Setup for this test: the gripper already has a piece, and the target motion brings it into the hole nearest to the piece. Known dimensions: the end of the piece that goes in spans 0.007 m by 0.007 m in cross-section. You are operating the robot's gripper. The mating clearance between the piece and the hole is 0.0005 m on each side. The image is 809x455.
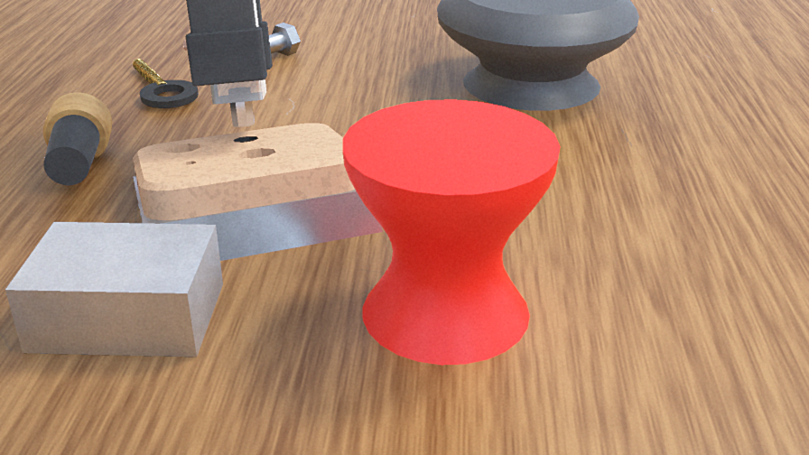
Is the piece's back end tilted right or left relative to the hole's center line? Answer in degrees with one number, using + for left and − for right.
0
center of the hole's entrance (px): (245, 139)
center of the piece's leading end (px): (244, 125)
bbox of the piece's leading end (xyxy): [233, 123, 254, 127]
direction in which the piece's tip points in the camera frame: [0.08, 0.96, 0.28]
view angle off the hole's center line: 77°
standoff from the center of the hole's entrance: 4.5 mm
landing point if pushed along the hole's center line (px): (245, 138)
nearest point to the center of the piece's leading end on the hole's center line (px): (244, 125)
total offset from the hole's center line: 1.2 mm
